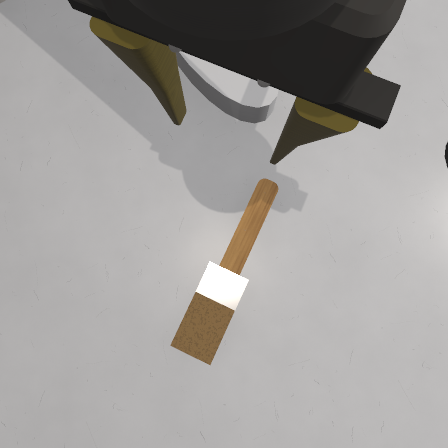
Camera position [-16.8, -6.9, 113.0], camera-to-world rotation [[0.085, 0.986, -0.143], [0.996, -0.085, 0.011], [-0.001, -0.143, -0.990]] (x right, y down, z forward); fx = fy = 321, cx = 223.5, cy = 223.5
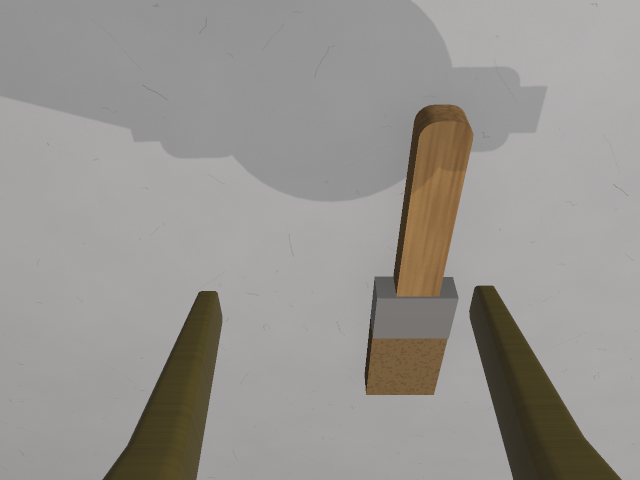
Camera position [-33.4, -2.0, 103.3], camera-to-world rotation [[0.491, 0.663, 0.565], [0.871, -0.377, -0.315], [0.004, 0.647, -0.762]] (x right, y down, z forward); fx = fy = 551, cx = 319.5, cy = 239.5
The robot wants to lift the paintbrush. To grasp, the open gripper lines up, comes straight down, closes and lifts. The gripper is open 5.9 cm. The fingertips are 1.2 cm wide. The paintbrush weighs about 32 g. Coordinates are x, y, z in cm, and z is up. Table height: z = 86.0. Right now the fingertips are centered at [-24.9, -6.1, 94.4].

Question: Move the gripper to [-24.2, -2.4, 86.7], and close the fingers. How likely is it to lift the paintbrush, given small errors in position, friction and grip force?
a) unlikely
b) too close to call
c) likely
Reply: a

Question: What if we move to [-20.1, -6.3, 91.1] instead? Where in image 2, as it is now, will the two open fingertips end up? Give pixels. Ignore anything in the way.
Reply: [312, 321] and [491, 317]

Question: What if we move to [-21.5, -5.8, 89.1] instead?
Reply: [305, 247] and [478, 244]
